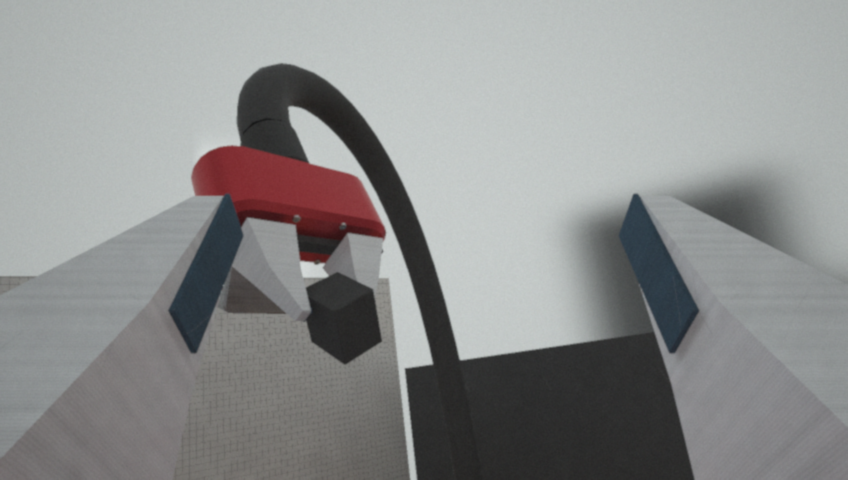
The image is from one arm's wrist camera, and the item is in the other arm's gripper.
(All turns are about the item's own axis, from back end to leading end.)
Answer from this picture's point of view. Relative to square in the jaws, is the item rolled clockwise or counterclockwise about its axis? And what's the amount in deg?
counterclockwise, 28°
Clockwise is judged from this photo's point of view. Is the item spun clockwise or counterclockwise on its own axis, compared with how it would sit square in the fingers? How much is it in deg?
counterclockwise, 28°
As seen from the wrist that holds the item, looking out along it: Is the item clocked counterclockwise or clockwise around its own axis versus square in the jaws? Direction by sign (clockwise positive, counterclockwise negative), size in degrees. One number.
28
